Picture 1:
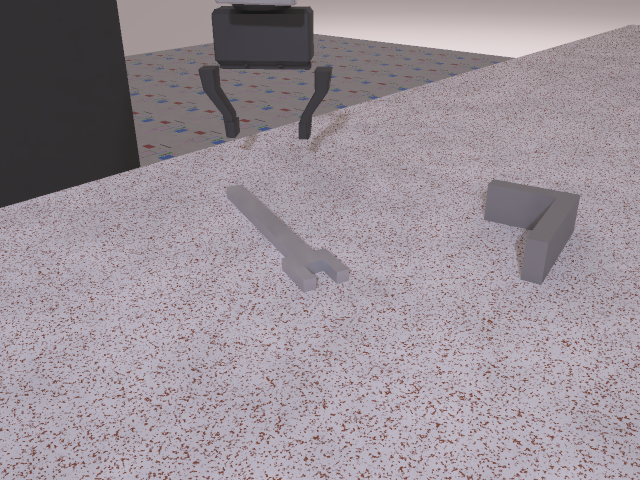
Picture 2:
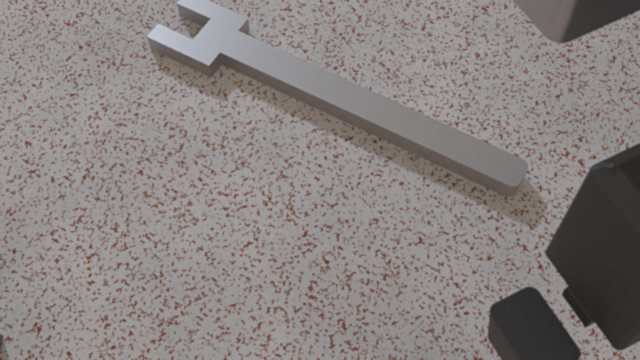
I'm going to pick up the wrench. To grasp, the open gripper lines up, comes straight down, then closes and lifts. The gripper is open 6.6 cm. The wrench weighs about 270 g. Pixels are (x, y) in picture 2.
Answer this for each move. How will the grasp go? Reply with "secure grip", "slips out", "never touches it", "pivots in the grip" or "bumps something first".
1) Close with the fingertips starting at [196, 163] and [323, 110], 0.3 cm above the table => bumps something first
